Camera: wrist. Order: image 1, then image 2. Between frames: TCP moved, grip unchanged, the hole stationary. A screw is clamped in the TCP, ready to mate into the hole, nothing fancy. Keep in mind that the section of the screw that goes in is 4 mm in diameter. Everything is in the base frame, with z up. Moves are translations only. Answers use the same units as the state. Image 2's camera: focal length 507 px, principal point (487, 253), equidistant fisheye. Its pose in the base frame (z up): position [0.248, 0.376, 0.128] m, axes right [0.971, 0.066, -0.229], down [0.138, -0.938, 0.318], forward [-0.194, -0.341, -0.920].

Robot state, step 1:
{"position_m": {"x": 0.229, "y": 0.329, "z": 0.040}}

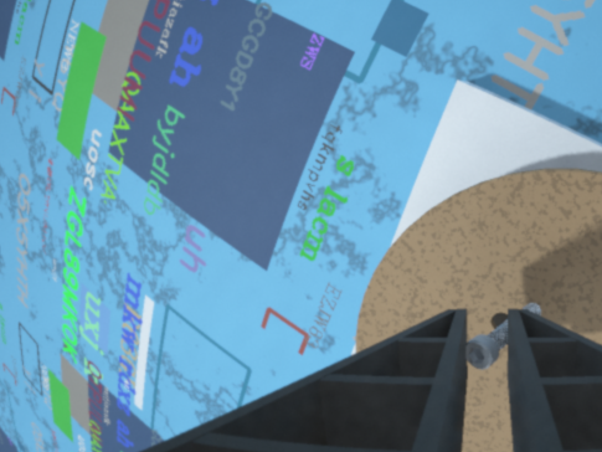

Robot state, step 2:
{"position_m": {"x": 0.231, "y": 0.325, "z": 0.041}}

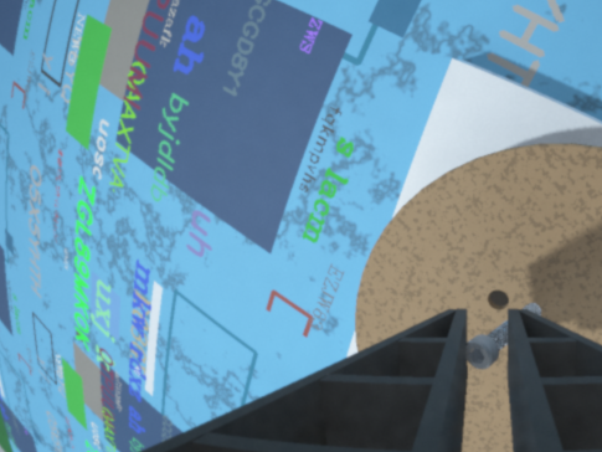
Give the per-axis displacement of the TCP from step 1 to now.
{"x": 0.002, "y": -0.004, "z": 0.001}
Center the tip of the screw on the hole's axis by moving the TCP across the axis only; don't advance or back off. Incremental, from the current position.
{"x": -0.009, "y": 0.000, "z": 0.000}
